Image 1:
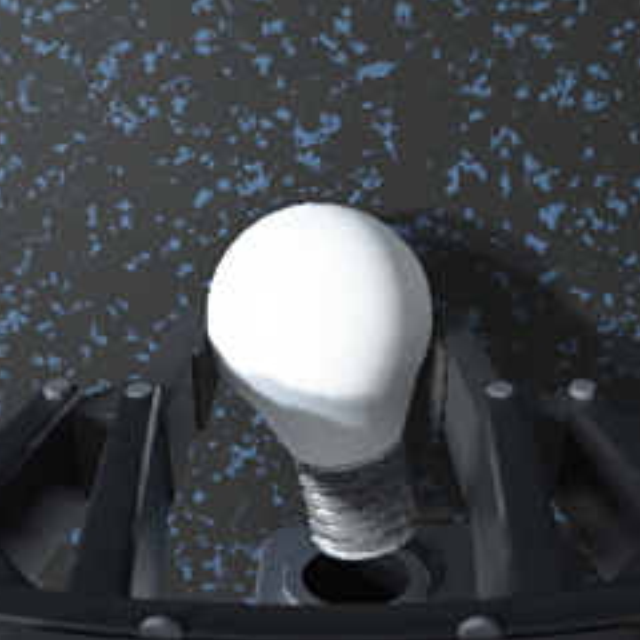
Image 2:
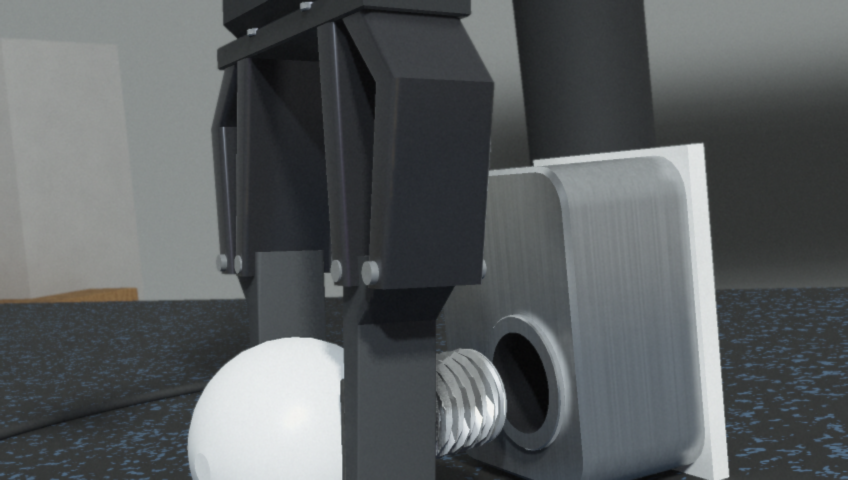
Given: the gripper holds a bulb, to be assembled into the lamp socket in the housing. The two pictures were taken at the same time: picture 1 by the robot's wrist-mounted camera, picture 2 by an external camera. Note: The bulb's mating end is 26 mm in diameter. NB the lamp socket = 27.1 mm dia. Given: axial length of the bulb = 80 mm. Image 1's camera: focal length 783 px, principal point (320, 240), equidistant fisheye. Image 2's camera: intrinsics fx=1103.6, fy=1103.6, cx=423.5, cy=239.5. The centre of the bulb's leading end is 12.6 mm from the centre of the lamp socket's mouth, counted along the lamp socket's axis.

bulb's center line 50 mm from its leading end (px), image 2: (317, 438)
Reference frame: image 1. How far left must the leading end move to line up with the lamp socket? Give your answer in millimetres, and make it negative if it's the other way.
+2
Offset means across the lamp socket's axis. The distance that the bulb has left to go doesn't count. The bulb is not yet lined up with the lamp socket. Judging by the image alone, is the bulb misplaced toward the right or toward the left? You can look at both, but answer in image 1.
Toward the right
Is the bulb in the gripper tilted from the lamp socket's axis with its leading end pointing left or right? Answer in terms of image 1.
right
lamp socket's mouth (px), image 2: (519, 382)
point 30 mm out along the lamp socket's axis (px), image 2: (420, 403)
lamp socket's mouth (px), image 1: (356, 575)
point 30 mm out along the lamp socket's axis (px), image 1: (358, 471)
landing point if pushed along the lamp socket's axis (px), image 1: (365, 572)
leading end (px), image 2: (474, 395)
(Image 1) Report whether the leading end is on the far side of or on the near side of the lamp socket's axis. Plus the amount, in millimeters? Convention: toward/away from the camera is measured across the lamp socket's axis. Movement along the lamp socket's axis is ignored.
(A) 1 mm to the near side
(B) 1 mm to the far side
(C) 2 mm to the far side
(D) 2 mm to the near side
C
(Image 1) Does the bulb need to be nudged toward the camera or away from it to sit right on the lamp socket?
Toward it
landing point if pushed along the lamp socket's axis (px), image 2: (515, 387)
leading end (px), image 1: (366, 530)
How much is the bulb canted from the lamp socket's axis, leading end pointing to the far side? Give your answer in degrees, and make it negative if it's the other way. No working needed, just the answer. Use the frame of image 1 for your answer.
+1
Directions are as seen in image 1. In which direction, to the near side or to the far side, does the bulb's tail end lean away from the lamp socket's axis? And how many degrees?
near side, 1°
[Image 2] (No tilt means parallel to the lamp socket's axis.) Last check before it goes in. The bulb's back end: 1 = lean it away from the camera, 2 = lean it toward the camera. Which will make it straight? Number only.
1
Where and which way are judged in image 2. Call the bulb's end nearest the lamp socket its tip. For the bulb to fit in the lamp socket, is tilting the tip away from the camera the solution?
No
